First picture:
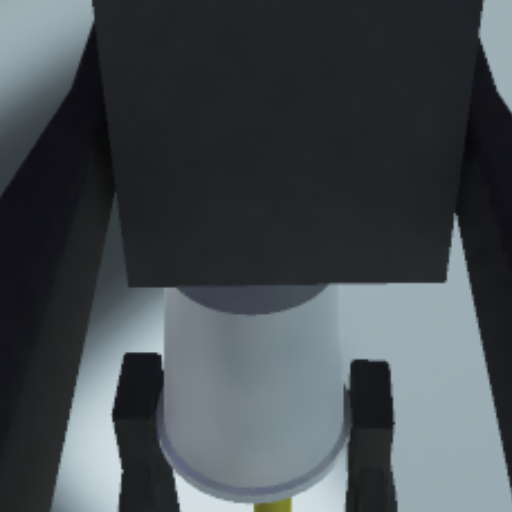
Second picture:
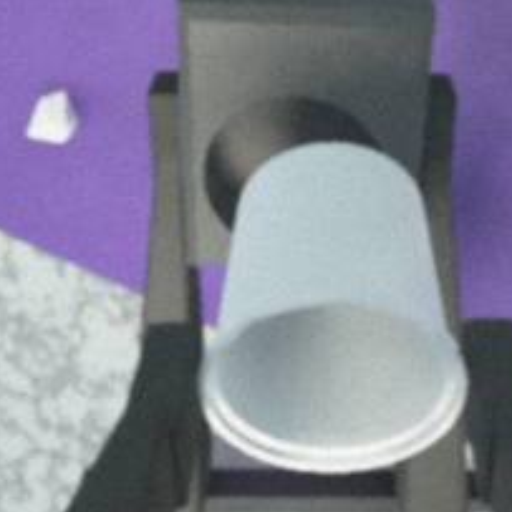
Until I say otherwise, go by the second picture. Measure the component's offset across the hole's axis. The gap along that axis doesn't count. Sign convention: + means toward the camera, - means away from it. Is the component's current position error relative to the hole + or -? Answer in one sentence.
The error is +.
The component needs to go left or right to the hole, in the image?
Left
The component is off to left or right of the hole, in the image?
Right
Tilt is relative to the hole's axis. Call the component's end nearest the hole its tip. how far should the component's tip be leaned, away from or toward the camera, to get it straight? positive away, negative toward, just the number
+9°
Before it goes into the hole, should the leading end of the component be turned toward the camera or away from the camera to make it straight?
away
